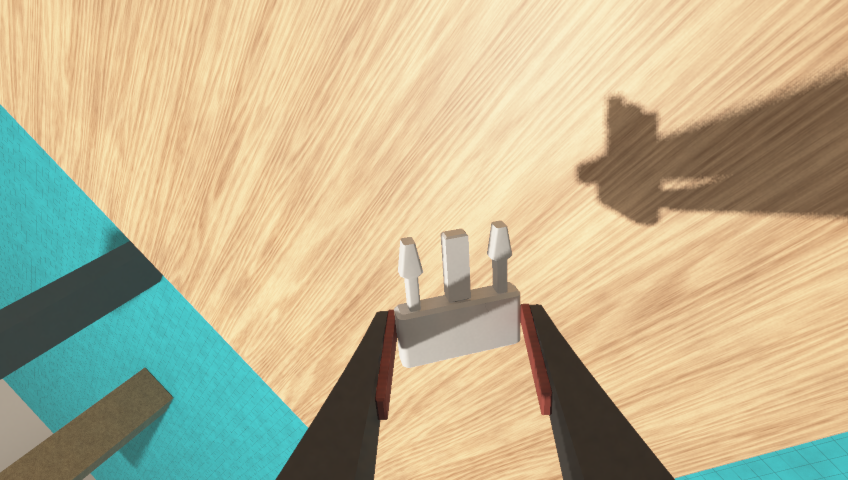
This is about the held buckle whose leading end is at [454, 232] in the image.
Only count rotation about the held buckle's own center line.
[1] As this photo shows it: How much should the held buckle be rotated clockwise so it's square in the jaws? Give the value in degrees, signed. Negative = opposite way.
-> 17
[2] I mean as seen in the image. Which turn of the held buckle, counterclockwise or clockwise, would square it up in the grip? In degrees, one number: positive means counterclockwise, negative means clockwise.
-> -17
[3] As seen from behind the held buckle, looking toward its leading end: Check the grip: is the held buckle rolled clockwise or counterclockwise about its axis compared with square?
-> clockwise
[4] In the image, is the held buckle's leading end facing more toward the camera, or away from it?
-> toward
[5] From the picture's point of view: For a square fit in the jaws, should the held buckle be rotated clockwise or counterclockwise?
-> clockwise
